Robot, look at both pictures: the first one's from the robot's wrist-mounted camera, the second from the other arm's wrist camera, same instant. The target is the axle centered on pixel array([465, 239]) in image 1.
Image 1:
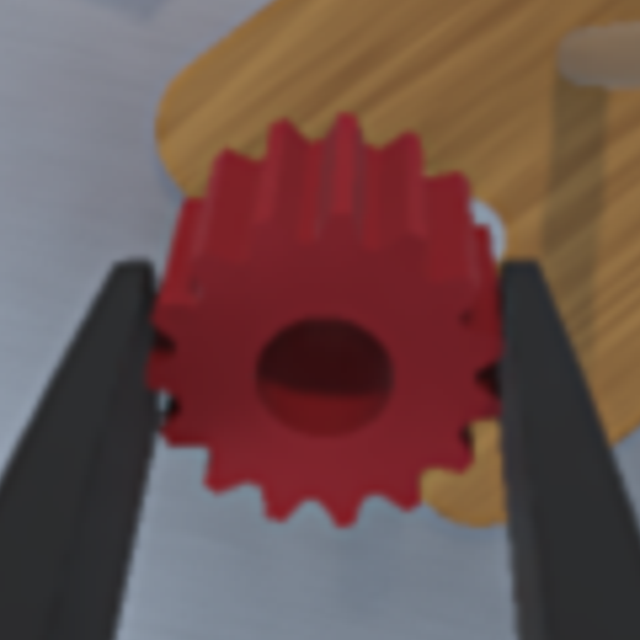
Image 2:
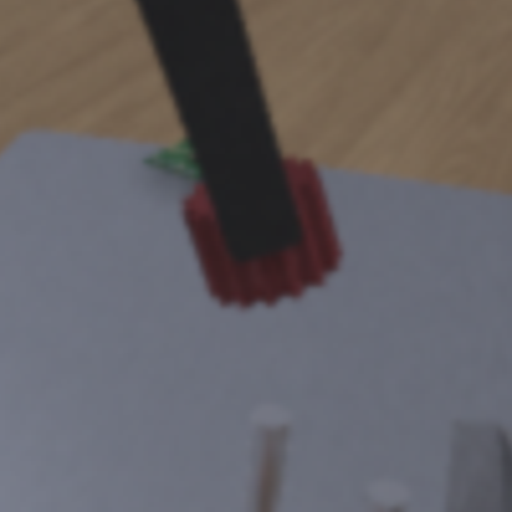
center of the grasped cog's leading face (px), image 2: (276, 273)
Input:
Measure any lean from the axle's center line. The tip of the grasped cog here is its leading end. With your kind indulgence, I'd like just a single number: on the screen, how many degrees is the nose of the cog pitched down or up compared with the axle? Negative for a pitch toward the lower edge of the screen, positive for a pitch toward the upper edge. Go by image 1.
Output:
+20°
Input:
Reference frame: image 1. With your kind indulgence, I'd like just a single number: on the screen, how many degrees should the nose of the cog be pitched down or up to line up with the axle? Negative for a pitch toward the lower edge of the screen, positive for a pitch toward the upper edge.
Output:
-20°
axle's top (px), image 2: (272, 415)
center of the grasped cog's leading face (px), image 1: (332, 262)
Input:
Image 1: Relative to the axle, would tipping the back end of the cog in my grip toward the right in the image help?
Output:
Yes
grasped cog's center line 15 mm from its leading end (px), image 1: (325, 366)
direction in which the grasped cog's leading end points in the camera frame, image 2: [0.30, 0.86, 0.42]
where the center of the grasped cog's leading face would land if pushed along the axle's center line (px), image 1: (321, 236)
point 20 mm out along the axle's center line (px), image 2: (282, 313)
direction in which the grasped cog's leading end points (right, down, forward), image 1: [0.00, -0.50, 0.86]
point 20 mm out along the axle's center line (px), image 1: (497, 264)
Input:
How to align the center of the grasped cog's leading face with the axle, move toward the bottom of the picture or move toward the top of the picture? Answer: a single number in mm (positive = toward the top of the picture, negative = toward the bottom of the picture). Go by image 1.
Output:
-0.3
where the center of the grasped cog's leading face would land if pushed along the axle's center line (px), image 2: (265, 376)
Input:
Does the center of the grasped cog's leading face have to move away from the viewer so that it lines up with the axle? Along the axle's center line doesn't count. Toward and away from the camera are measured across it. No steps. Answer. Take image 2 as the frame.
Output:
no
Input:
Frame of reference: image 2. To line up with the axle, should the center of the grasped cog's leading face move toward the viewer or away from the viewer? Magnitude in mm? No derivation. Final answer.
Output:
toward, 12.1 mm
